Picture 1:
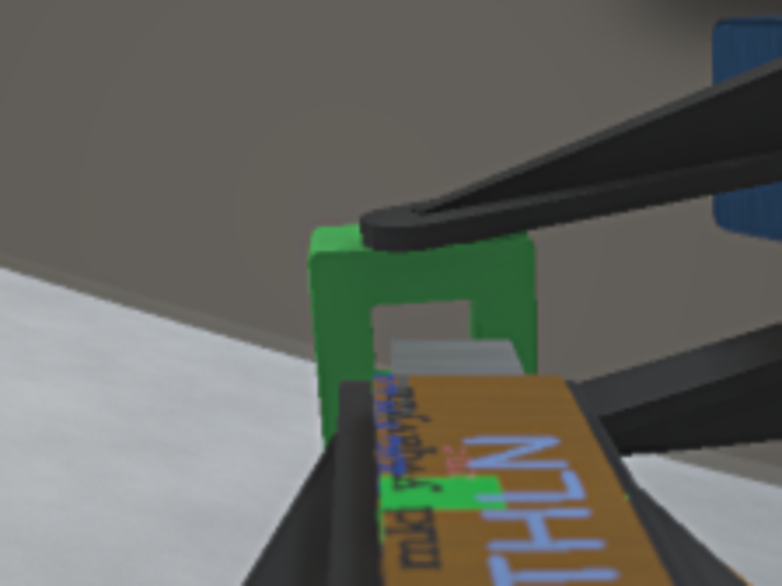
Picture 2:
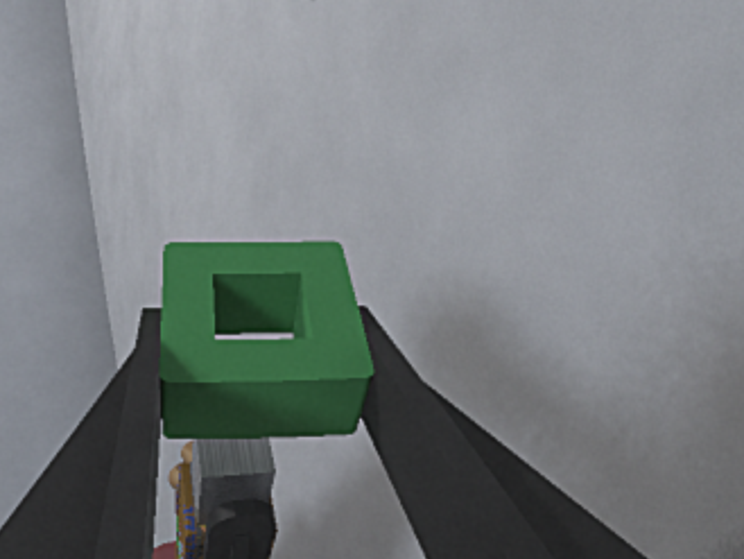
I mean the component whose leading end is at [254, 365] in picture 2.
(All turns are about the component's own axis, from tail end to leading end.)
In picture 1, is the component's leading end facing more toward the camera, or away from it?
Toward
